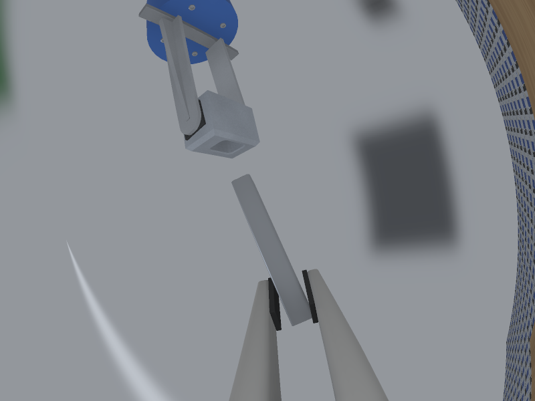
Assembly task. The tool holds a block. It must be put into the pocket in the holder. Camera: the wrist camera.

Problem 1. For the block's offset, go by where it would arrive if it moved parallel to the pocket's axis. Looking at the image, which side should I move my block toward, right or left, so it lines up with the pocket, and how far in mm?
Left, 5 mm
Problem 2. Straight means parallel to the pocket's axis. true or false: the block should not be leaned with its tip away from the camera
true
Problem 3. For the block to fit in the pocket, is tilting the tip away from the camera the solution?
No
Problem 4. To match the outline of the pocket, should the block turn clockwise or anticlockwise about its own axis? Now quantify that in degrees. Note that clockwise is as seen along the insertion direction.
31 deg anticlockwise
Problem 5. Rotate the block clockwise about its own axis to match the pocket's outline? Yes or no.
No
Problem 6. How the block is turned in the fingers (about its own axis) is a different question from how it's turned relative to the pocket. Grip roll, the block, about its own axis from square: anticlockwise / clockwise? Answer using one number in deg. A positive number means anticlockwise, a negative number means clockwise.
1
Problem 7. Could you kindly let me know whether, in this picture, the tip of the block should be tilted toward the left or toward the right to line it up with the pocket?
The tip should be tilted toward the right.
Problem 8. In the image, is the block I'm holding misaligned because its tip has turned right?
No
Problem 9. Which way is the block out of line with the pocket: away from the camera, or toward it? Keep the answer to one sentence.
It is out of line away from the camera.
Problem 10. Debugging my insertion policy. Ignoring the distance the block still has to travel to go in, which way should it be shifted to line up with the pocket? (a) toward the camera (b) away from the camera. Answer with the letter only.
a
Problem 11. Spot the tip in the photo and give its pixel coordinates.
(243, 183)
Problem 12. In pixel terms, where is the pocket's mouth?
(227, 147)
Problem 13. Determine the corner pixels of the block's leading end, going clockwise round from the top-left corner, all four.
(230, 181), (248, 172), (255, 184), (238, 192)
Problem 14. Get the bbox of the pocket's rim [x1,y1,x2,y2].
[208, 140, 245, 154]
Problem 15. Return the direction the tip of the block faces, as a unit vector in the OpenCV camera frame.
[-0.38, -0.83, 0.40]
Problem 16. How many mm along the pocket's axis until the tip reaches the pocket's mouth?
21 mm
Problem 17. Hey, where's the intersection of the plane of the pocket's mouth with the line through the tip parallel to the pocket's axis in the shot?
(236, 150)
